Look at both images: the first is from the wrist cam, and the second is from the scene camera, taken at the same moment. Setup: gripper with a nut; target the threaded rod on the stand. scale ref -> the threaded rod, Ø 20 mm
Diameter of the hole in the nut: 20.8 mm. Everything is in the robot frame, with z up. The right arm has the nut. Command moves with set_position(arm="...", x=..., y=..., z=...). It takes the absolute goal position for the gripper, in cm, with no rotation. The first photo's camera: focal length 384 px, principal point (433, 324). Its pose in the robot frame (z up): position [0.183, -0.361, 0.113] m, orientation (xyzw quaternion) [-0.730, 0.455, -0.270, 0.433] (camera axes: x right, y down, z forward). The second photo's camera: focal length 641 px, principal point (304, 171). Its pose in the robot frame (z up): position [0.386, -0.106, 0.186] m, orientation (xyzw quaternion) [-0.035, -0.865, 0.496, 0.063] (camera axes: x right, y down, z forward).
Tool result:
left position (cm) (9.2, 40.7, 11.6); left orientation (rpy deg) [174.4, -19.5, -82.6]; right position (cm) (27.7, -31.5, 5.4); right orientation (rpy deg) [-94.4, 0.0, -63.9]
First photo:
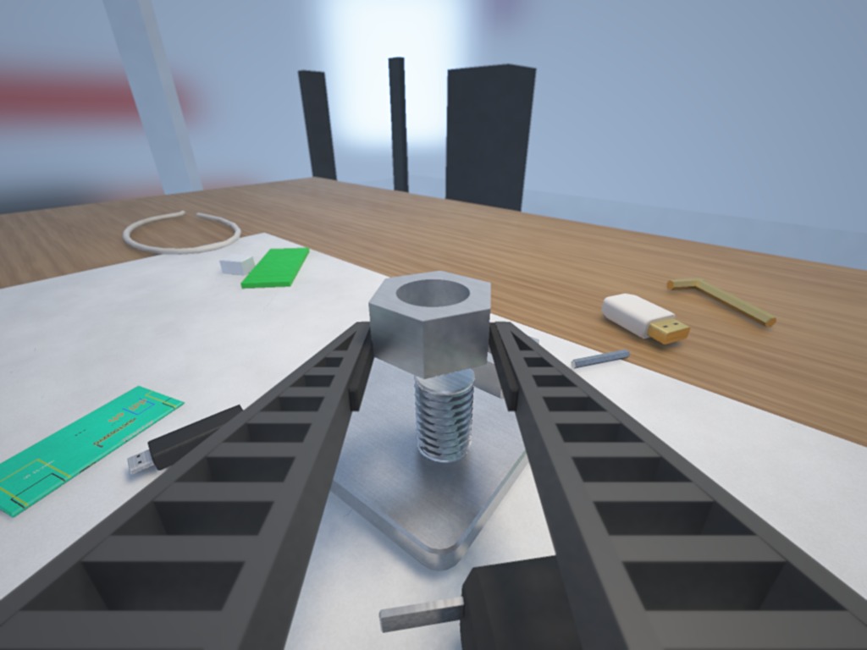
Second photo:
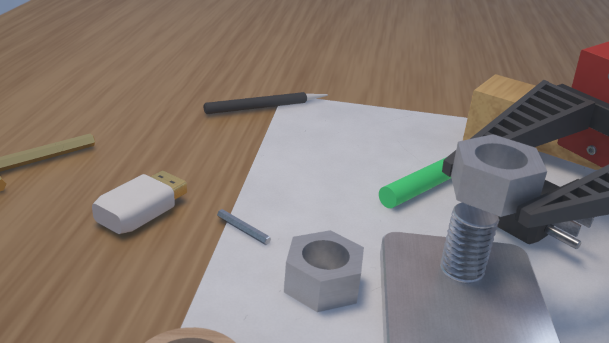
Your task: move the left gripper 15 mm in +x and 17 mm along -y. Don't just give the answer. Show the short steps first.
Now at (9.2, 40.7, 11.6)
Move by (1.5, -1.7, 0.0)
x: 9.2 + 1.5 = 10.7
y: 40.7 - 1.7 = 39.0
z: 11.6 + 0.0 = 11.6
Final answer: set_position(arm="left", x=10.7, y=39.0, z=11.6)
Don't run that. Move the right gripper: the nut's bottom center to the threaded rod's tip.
set_position(arm="right", x=28.1, y=-31.7, z=4.2)
